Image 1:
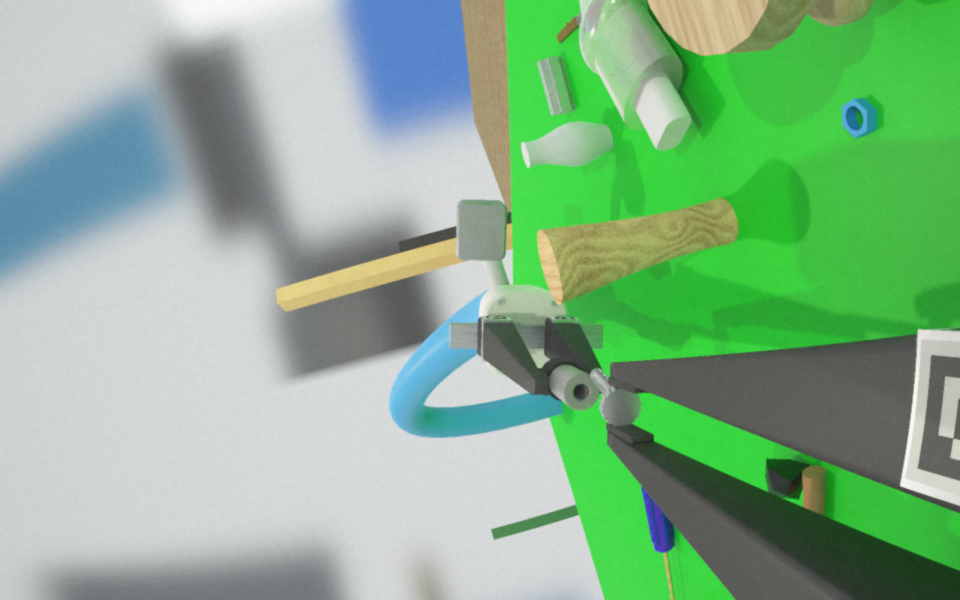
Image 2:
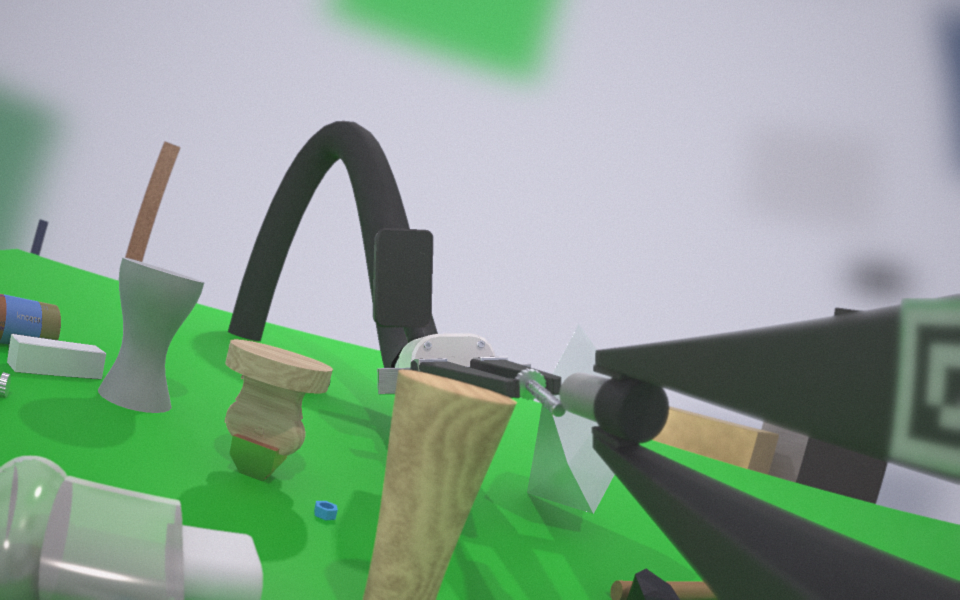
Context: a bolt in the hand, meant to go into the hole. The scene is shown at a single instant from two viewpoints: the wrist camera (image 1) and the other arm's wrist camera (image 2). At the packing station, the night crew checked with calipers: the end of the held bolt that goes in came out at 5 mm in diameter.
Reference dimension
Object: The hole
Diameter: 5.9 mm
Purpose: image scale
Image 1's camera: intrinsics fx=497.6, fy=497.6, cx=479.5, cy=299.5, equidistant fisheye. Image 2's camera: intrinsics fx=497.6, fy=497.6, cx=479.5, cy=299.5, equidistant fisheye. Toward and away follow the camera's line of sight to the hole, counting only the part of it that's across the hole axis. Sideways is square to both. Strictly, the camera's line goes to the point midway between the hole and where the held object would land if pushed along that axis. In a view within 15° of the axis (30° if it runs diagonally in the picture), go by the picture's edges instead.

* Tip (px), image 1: (597, 374)
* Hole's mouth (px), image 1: (581, 392)
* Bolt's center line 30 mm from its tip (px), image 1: (616, 400)
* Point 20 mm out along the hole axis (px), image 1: (599, 403)
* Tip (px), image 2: (559, 410)
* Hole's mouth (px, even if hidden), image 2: (577, 393)
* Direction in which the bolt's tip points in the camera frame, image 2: [0.17, 0.07, -0.98]
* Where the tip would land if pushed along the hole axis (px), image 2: (560, 410)
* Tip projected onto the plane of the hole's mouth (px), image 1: (596, 374)
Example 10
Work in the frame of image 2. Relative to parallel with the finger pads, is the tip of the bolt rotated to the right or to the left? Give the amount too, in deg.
Left, 7°
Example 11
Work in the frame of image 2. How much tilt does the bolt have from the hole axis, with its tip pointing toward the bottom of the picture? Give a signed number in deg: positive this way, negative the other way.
8
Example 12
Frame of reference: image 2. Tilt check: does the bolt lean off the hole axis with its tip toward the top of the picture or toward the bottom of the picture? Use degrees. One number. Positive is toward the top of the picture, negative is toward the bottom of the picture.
-8
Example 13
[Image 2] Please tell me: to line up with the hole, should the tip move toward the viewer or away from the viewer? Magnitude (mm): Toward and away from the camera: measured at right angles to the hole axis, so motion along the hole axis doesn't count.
Away, 4.0 mm
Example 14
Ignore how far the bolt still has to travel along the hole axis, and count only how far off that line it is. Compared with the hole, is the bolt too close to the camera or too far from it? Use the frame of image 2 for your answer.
Too close
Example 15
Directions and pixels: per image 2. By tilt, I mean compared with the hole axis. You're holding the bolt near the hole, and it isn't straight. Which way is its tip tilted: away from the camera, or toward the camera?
toward
